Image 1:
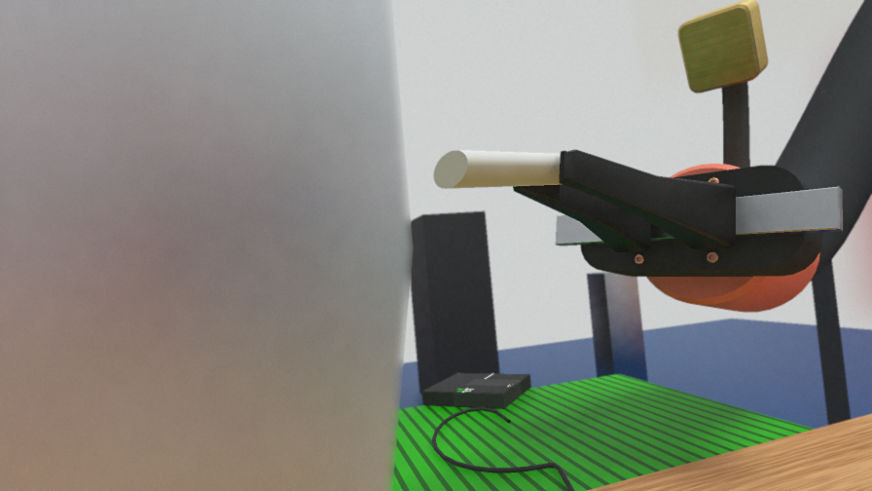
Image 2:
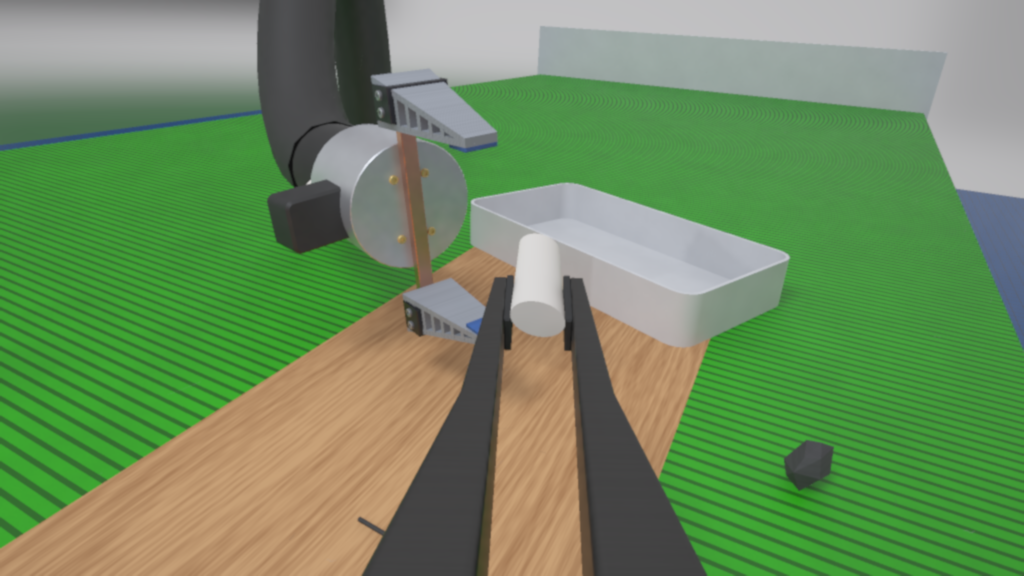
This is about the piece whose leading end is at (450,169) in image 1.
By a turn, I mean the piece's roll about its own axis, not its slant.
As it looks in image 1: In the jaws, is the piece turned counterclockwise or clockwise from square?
counterclockwise
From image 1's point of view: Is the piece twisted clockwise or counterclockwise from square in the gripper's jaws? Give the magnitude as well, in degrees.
counterclockwise, 16°
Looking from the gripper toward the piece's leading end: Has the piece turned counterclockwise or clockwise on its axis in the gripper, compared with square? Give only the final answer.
clockwise
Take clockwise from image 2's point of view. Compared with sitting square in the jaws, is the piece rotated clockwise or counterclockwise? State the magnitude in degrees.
clockwise, 16°
